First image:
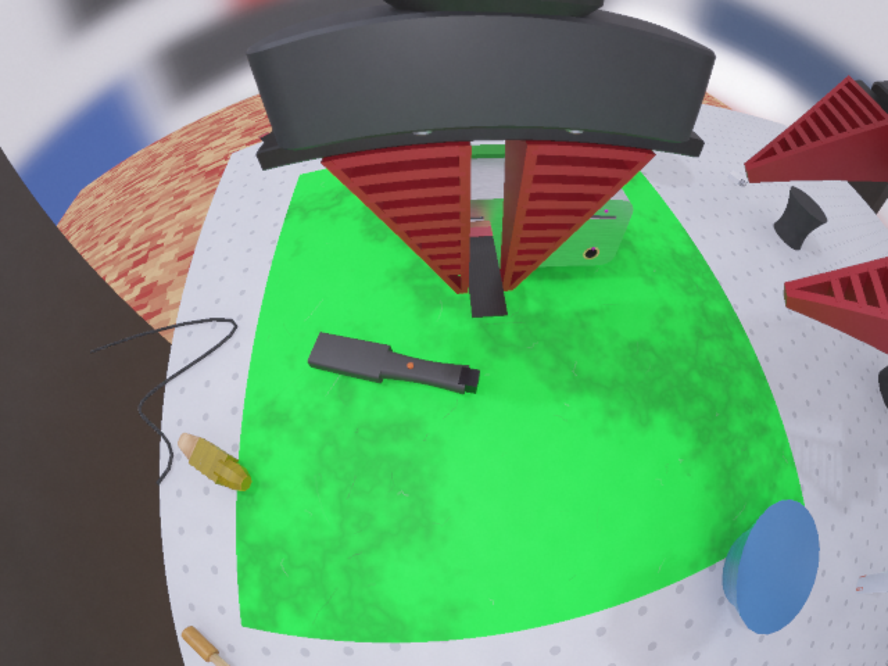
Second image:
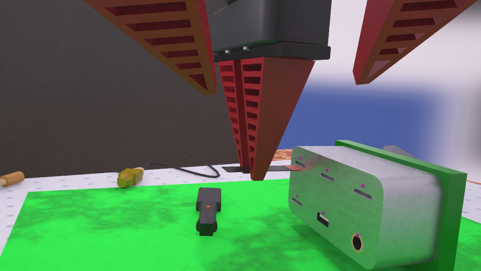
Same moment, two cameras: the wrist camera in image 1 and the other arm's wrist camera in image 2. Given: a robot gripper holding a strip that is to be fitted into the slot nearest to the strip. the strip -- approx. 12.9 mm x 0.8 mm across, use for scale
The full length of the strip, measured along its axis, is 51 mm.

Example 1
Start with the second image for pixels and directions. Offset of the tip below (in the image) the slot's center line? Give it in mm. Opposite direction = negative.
+2

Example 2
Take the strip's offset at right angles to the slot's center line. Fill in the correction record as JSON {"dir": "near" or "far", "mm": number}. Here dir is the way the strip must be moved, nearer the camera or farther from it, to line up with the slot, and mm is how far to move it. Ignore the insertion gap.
{"dir": "far", "mm": 3}

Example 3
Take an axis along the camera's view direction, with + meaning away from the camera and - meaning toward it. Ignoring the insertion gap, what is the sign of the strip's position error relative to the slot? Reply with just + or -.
-

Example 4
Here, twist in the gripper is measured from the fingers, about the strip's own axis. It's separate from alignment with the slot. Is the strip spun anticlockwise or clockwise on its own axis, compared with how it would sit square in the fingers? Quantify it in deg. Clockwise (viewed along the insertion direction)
0 degrees

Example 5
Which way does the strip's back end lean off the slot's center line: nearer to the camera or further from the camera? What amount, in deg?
0 degrees
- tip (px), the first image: (475, 221)
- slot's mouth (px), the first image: (467, 219)
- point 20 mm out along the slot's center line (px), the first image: (472, 250)
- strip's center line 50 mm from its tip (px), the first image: (489, 313)
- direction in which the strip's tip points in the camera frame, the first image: [-0.05, -0.85, 0.52]
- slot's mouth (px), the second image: (299, 164)
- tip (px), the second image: (301, 167)
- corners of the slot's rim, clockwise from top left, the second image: (295, 160), (305, 165), (304, 168), (294, 163)
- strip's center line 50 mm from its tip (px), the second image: (226, 169)
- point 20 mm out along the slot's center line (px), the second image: (271, 164)
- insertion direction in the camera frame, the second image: [0.95, 0.01, 0.33]
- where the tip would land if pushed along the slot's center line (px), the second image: (302, 167)
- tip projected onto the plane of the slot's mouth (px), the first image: (475, 221)
